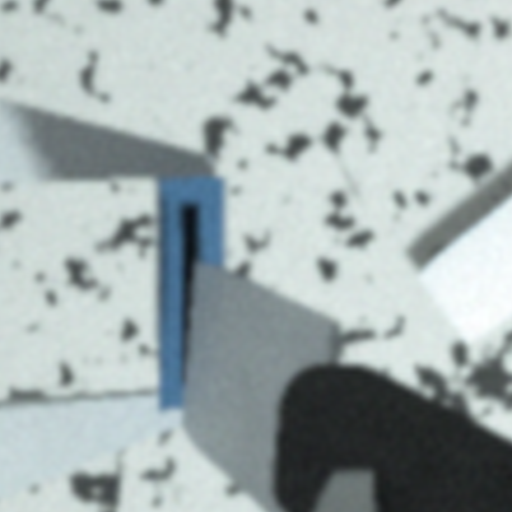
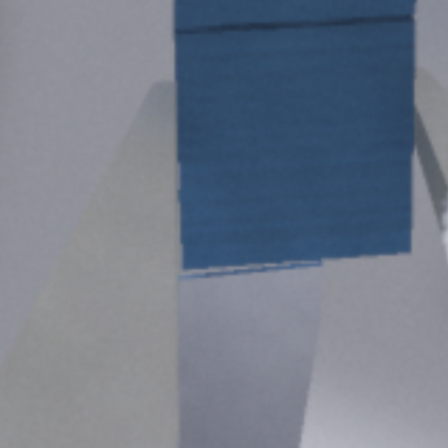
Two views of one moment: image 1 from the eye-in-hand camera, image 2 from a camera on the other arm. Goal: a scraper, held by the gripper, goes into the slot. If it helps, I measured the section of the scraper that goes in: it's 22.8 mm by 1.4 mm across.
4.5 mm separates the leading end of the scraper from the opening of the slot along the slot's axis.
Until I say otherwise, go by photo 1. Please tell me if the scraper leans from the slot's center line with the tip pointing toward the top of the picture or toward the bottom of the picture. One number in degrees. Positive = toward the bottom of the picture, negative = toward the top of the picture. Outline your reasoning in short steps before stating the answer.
Tip at (191,344)
50 mm back along its center line: (314,429)
If it were straight, that would be at (198,399)
The difference has a component of 35.4 px toward the bottom of the picture
At about 10.16 px/mm, that's 35.4 / 10.16 = 3.5 mm
Its rear end leans asin(3.5 / 50) = 4° that way, so its tip points toward the top of the picture
Answer: -4
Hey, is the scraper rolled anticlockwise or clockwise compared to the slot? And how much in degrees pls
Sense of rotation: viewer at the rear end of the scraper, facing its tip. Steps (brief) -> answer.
Across its tip, its midline runs from (184,425) to (198,264)
Matched to the slot, that would run from (191,424) to (191,264)
So it's rolled about 5° clockwise
Answer: Clockwise, 5°
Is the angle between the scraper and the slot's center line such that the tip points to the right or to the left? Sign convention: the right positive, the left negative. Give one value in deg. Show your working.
Tip at (191,344)
50 mm back along its center line: (314,429)
If it were straight, that would be at (198,399)
The difference has a component of 117.6 px to the right
At about 9.89 px/mm, that's 117.6 / 9.89 = 11.9 mm
Its rear end leans asin(11.9 / 50) = 14° that way, so its tip points to the left
Answer: -14
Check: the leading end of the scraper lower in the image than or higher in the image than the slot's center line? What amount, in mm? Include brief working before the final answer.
Tip at (191,344), slot at (191,292)
Gap along the axis ≈ 4.5 mm
Pushed straight in, it lands at (190,340)
Its miss has a component of 48.4 px toward the bottom of the picture
Scale that way ≈ 7.56 px/mm
Offset = 48.4 / 7.56 = 6.4 mm
Answer: Lower, 6.4 mm
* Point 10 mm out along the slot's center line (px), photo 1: (192,298)
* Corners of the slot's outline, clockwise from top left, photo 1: (180,202), (200,201), (203,383), (182,384)
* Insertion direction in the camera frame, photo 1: [-0.17, 0.14, 0.98]
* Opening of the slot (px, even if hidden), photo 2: (293,237)
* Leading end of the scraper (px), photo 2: (248,270)
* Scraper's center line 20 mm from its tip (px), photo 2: (237,365)
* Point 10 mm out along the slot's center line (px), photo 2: (294,301)
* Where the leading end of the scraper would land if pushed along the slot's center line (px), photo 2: (247,242)
